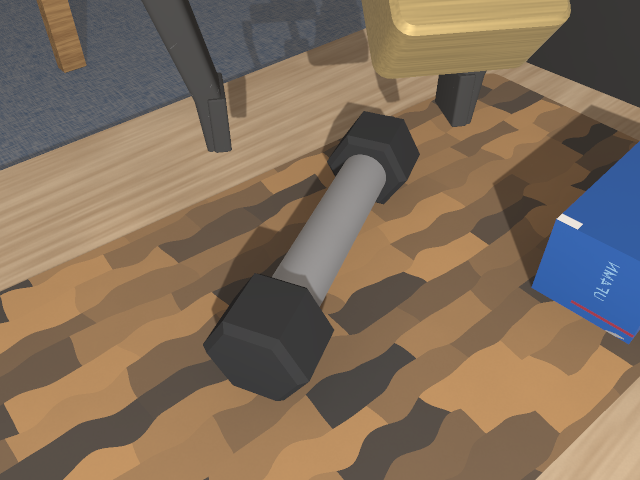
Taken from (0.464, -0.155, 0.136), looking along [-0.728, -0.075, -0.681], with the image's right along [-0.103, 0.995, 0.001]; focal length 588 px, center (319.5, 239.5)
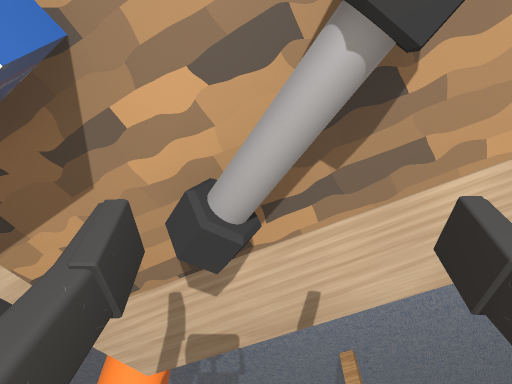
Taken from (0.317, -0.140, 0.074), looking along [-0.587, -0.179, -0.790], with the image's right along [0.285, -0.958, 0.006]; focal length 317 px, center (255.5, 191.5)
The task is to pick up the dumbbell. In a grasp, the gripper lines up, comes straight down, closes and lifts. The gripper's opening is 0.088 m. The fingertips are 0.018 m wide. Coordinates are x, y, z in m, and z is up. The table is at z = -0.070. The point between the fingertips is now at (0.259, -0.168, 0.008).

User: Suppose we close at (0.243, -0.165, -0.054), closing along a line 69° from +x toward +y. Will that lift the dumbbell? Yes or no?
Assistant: Yes
